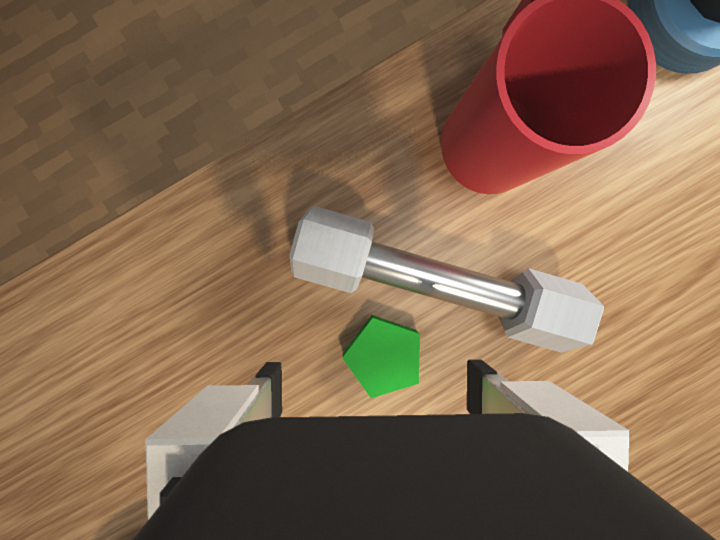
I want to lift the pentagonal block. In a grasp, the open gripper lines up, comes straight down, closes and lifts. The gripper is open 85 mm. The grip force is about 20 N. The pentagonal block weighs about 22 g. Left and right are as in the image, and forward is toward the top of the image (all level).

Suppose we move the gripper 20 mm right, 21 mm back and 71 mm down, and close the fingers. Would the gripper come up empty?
No

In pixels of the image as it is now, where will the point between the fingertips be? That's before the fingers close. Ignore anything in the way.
(394, 372)

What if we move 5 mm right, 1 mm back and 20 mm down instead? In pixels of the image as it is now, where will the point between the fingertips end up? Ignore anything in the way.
(382, 371)
